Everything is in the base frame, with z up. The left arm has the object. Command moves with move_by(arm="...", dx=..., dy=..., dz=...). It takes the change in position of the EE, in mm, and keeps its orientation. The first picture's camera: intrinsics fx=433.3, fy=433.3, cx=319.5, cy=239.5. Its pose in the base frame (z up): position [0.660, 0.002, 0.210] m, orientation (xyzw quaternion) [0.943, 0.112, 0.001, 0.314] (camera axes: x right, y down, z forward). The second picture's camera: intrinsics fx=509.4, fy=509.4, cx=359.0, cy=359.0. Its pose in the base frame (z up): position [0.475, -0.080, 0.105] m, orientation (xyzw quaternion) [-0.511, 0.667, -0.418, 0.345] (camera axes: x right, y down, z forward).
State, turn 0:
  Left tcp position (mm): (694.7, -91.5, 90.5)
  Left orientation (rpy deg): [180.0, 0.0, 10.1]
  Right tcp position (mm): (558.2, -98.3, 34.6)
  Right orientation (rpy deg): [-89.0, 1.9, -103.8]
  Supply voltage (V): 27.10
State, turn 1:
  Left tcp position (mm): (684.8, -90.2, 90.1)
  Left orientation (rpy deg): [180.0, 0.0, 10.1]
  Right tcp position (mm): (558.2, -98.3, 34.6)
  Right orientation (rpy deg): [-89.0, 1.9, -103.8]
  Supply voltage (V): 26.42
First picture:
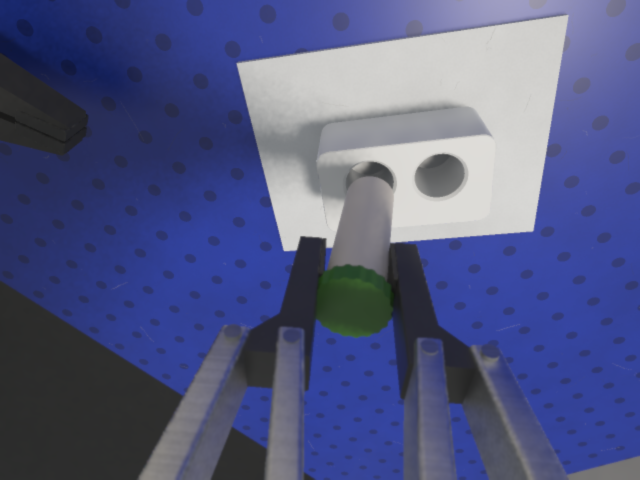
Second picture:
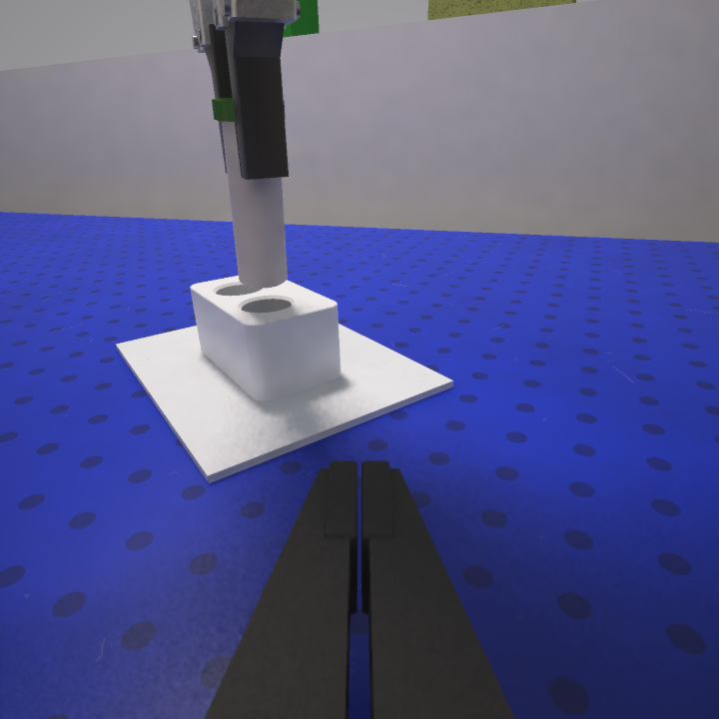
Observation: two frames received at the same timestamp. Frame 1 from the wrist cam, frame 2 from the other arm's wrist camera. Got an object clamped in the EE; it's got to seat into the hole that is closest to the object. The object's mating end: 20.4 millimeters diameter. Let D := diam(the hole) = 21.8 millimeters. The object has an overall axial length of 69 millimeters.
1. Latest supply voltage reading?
26.42 V

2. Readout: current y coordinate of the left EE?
-90.2 mm

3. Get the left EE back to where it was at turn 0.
move_by(arm="left", dx=9.9, dy=-1.3, dz=0.4)
